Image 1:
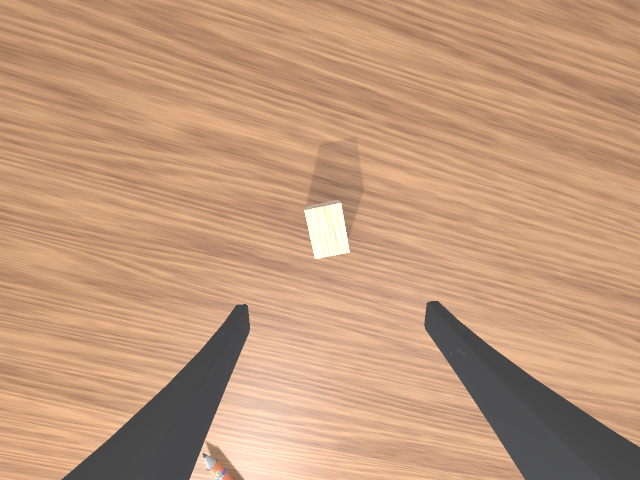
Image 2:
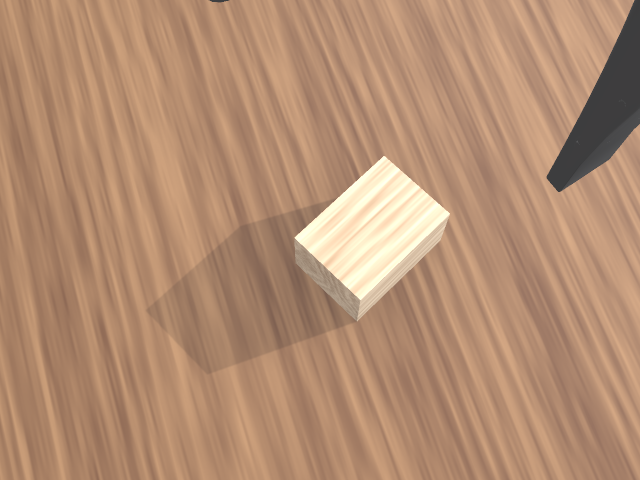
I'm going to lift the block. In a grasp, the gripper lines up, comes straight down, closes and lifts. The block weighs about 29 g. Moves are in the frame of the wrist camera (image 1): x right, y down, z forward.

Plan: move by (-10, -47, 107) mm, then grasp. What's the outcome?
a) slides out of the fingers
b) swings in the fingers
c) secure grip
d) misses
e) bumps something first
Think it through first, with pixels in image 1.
Open fingertips: (271, 233) and (366, 232)
Their height above the table: 19 mm
Way in: clear.
The fingers overlap it by 8 mm from their tips.
Width at the pads: 35 mm
Once gripped, the pads press on it head-on.
Weight: about 29 g
Center of mass: (327, 228), 3 mm horizontally from the middle of where it's gripped
The pads can hold that.
Answer: c

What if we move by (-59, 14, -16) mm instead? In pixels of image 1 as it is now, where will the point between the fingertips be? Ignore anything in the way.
(214, 356)

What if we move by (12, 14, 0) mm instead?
(360, 341)

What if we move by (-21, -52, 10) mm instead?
(300, 220)

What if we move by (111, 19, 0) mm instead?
(543, 350)

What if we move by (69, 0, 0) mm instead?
(466, 315)

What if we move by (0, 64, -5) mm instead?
(338, 442)

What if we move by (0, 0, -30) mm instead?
(342, 338)

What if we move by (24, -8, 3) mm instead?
(379, 298)
